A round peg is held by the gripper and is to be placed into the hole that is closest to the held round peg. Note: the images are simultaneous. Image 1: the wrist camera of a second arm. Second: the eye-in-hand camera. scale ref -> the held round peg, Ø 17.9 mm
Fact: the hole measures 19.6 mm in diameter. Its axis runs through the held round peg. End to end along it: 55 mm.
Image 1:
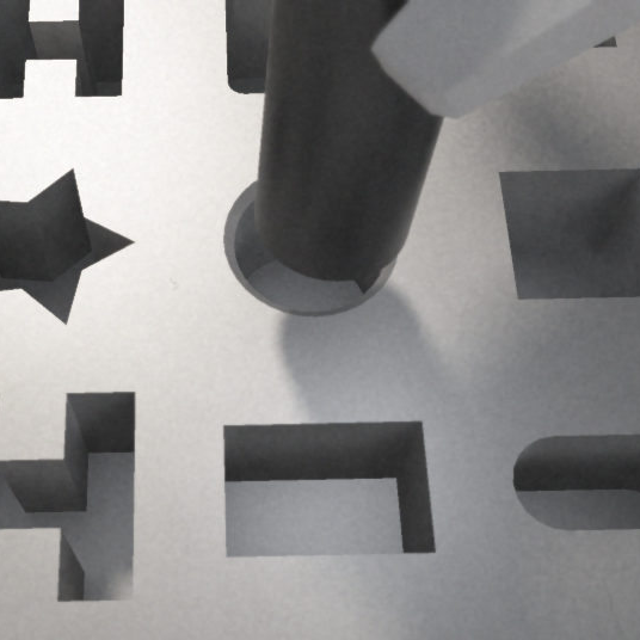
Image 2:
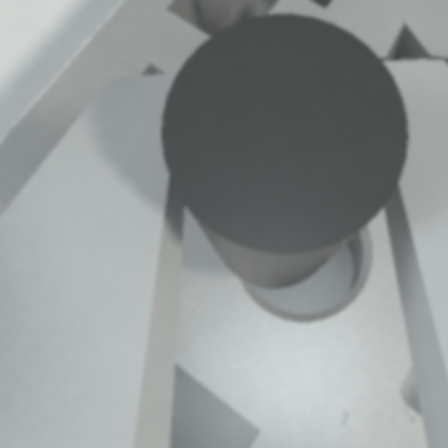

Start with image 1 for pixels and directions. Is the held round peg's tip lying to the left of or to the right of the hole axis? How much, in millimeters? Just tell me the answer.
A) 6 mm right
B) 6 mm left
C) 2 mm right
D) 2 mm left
C

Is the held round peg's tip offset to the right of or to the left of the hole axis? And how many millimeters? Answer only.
right, 2 mm

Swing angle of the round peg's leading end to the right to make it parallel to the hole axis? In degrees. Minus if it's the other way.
1

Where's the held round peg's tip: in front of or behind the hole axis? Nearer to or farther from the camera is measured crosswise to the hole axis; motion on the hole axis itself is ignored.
in front

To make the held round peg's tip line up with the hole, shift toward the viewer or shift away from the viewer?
away

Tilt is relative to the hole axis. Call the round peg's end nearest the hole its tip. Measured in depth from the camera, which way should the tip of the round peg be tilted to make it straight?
Away from the camera

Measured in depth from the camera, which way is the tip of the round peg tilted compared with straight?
Toward the camera

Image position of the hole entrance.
(311, 238)

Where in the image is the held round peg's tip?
(331, 215)

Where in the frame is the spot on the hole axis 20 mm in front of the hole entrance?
(323, 144)

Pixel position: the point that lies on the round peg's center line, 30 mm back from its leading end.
(370, 17)

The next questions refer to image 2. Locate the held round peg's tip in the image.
(273, 224)

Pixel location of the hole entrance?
(302, 248)

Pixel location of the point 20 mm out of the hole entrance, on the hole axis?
(304, 223)

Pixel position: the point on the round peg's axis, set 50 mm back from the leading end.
(283, 141)

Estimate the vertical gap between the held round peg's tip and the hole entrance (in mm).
12 mm

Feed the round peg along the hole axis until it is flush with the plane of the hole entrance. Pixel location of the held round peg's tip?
(275, 239)

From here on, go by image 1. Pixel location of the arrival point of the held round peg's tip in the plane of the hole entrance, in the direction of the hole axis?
(323, 268)
